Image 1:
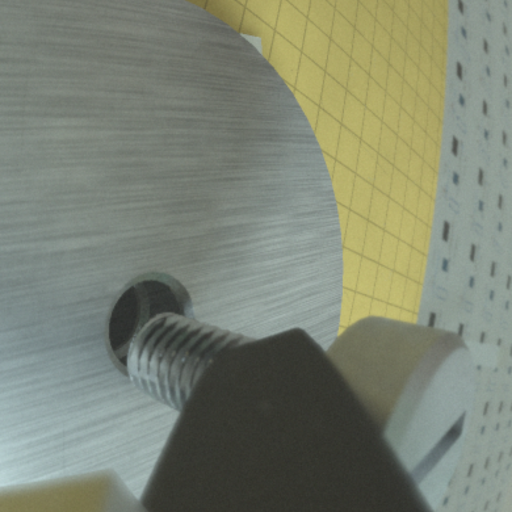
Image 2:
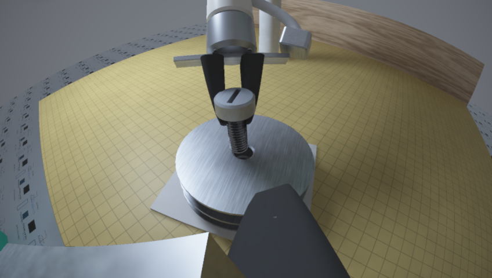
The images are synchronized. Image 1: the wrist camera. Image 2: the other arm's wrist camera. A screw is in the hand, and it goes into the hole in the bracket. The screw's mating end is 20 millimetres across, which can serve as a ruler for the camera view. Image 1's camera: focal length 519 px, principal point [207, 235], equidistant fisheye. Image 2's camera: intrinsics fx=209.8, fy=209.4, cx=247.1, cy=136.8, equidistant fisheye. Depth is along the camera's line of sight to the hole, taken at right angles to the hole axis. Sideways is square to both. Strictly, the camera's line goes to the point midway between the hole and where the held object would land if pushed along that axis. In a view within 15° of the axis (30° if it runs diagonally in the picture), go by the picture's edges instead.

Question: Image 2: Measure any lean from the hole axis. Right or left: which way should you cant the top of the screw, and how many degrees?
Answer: Right, 4 degrees

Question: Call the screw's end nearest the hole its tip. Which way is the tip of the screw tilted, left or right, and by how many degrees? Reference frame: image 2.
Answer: Right, 4 degrees

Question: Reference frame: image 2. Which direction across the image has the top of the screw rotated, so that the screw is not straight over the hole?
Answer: Left

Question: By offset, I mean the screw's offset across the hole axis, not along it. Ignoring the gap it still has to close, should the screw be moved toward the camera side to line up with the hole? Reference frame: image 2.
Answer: Yes

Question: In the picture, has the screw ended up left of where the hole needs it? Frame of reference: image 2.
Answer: Yes

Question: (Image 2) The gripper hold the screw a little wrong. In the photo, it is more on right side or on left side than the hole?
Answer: Left side
